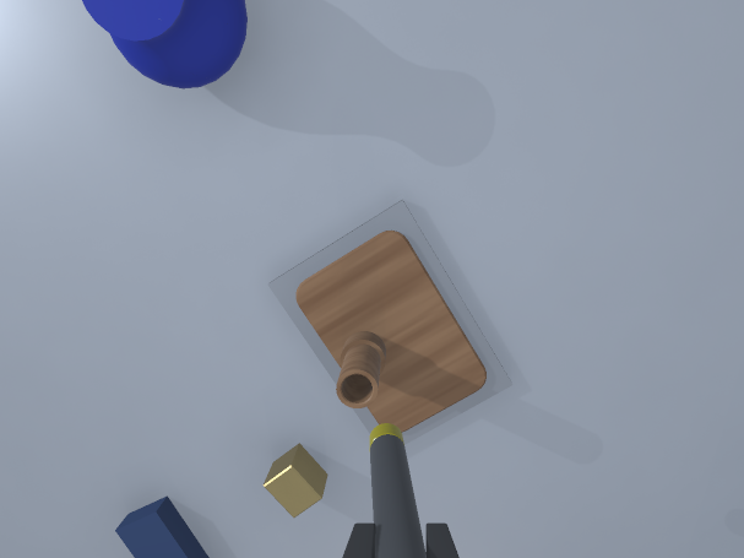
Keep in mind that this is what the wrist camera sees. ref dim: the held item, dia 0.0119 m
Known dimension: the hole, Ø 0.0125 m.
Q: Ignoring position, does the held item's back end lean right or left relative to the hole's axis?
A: Right

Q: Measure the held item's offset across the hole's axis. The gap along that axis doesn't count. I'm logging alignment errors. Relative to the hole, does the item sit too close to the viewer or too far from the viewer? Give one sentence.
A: It sits too far from the viewer.

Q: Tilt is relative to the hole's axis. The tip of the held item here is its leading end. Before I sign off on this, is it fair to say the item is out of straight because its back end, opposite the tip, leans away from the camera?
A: No

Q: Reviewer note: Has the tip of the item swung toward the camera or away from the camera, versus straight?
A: The tip has swung 3.9° away from the camera.

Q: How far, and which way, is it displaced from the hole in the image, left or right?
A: 13 mm right
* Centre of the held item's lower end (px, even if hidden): (385, 437)
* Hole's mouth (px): (356, 389)
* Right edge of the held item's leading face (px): (399, 439)
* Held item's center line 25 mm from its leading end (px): (390, 471)
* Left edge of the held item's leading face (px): (372, 436)
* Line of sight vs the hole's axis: 22.6°
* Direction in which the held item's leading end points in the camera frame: [-0.08, -0.21, 0.98]
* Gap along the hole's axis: 28 mm
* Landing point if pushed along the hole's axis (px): (387, 405)
